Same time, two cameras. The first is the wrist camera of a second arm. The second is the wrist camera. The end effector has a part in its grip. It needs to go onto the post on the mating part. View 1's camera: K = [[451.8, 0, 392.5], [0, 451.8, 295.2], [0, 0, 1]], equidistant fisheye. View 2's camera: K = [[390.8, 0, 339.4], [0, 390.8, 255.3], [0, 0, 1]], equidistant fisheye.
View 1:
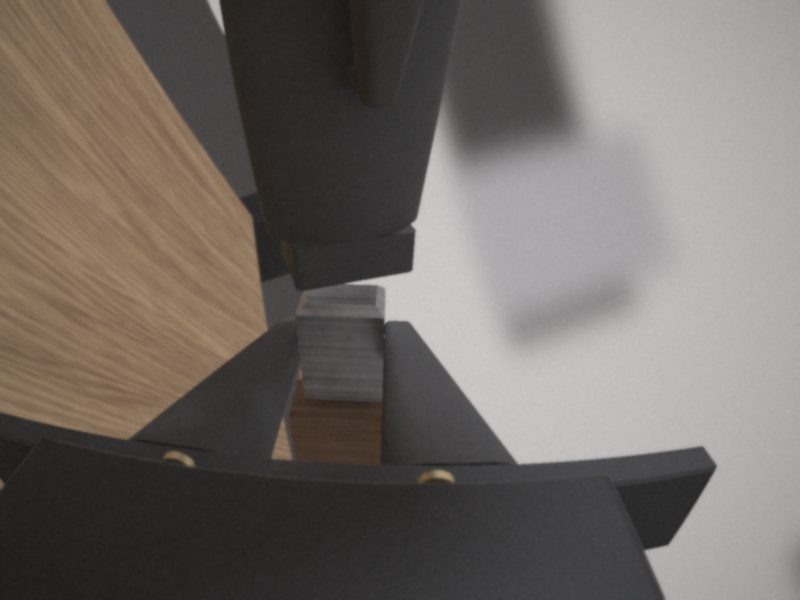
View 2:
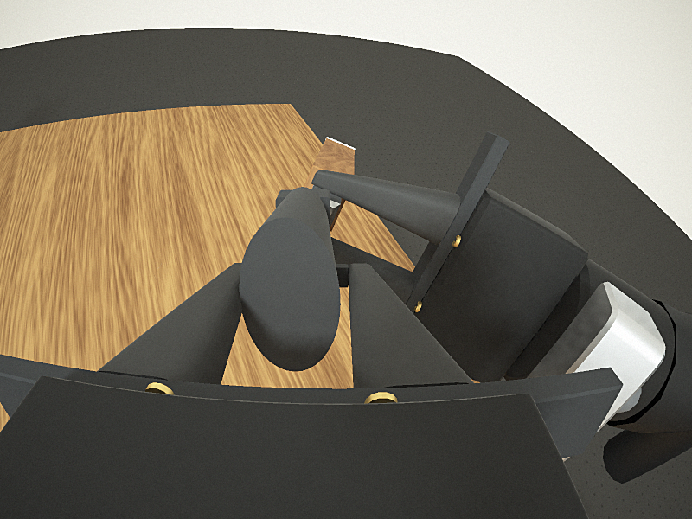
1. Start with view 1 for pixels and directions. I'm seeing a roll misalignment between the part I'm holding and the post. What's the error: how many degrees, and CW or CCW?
22° CCW
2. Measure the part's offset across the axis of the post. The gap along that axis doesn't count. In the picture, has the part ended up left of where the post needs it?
No
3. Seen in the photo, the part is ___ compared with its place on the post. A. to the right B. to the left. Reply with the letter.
A
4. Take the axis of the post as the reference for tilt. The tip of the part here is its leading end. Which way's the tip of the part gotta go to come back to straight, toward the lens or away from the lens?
Toward
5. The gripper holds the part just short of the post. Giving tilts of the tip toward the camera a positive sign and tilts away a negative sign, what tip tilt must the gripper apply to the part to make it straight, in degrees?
+3°
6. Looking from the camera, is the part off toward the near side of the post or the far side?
Far side
